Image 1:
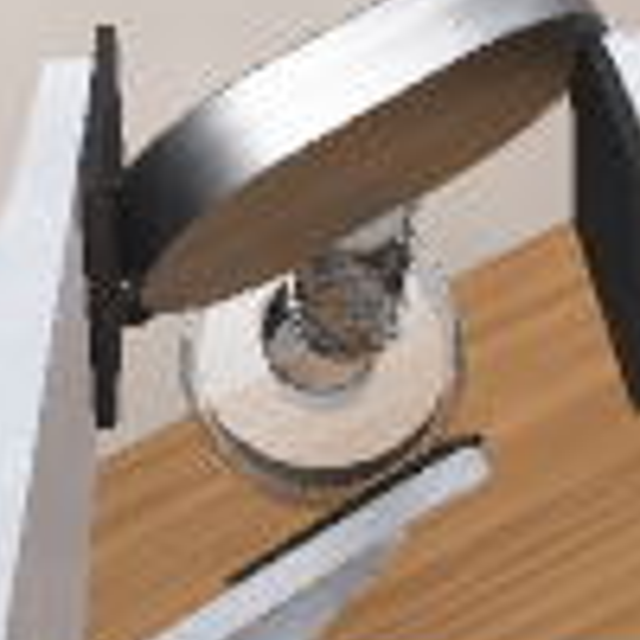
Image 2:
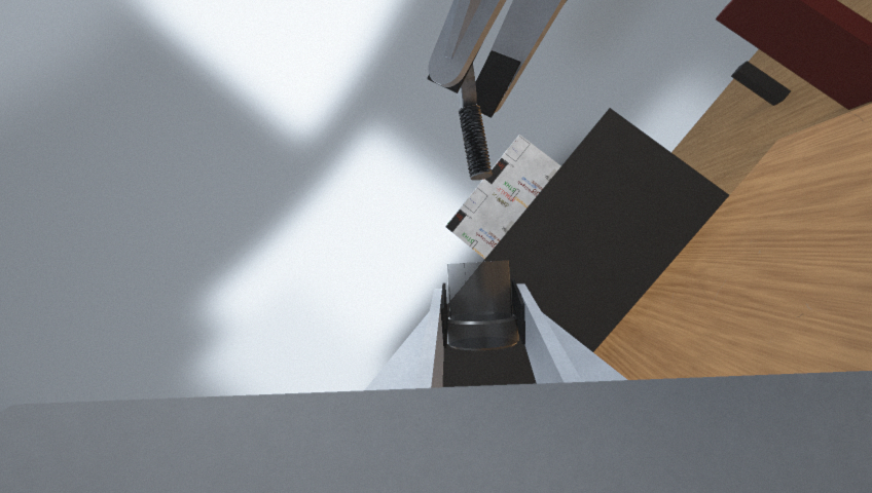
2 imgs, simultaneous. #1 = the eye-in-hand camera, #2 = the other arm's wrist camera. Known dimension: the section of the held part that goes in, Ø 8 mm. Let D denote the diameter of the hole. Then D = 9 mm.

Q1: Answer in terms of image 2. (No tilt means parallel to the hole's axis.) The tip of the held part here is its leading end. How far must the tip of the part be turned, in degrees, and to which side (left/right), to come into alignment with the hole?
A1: 6 degrees, left
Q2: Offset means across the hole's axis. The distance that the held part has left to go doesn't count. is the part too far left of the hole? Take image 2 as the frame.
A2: no
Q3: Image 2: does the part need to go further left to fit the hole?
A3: yes
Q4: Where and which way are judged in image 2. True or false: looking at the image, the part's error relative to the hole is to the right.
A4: True
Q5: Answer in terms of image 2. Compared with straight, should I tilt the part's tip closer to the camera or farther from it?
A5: Farther from the camera.
